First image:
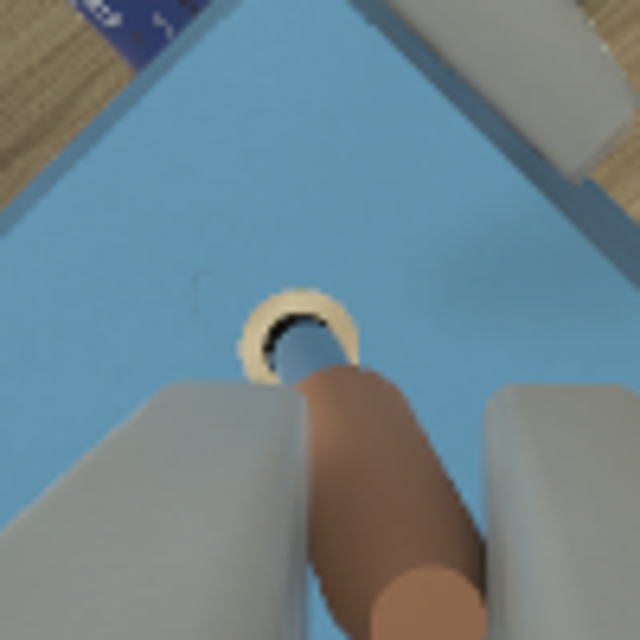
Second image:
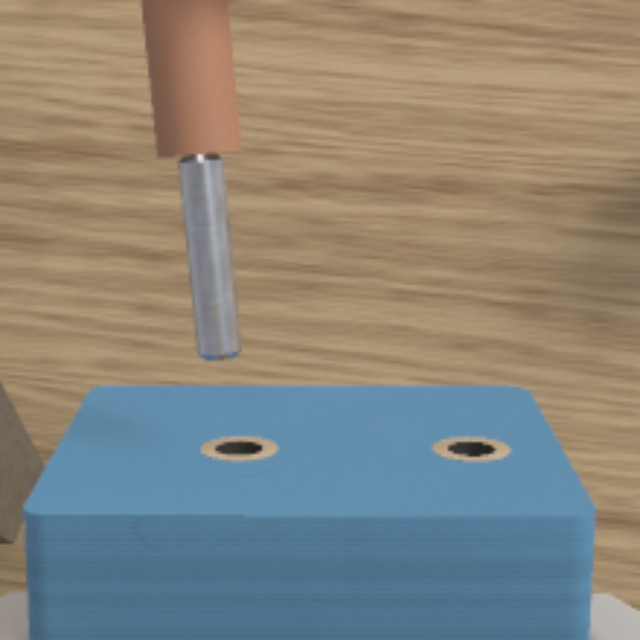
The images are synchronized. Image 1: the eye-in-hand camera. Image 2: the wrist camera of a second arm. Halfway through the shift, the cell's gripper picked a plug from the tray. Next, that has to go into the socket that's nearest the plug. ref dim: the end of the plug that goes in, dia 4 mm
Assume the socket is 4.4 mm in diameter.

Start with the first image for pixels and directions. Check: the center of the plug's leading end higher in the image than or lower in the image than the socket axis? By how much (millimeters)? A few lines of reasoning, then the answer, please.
Tip at [307, 355], socket at [300, 348]
Gap along the axis ≈ 8.6 mm
Pushed straight in, it lands at [311, 322]
Its miss has a component of 25.6 px toward the top of the picture
Scale that way ≈ 16.81 px/mm
Offset = 25.6 / 16.81 = 1.5 mm
Final answer: 1.5 mm higher
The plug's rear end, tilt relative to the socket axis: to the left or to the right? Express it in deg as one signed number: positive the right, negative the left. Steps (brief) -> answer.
Tip at [307, 355]
30 mm back along its center line: [373, 502]
If it were straight, that would be at [287, 503]
The difference has a component of 86.4 px to the right
At about 21.51 px/mm, that's 86.4 / 21.51 = 4.0 mm
Its rear end leans asin(4.0 / 30) = 8° that way, so its tip points to the left
Final answer: 8
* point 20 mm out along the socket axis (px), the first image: [287, 434]
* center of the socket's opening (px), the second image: [239, 448]
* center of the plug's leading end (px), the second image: [220, 358]
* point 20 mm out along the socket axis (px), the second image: [237, 229]
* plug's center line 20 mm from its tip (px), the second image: [197, 130]
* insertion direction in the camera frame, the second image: [0.00, 0.98, 0.22]
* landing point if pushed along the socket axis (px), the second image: [221, 450]
